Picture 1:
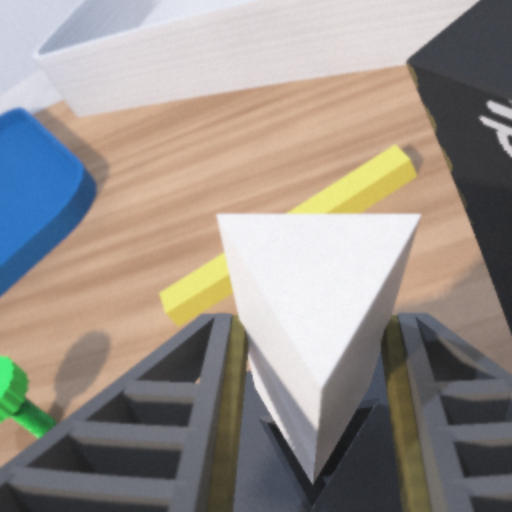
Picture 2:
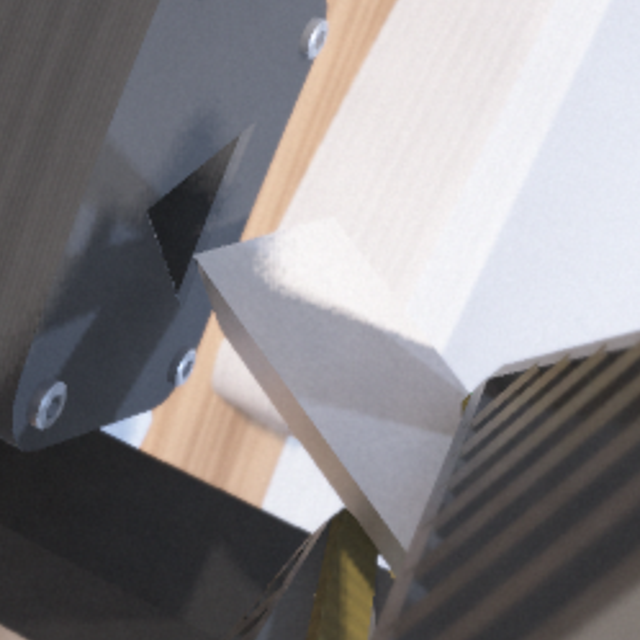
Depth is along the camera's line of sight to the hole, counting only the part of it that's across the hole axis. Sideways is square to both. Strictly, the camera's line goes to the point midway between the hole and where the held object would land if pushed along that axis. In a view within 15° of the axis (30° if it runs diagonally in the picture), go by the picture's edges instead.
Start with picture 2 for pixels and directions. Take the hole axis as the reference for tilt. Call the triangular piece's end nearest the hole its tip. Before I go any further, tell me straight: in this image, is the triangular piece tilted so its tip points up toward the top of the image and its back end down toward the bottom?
Yes

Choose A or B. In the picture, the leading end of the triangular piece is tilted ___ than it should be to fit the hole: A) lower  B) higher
B

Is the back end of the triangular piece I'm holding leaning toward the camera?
Yes.

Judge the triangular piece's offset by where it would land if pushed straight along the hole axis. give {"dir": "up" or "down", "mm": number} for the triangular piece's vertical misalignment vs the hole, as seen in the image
{"dir": "down", "mm": 3}
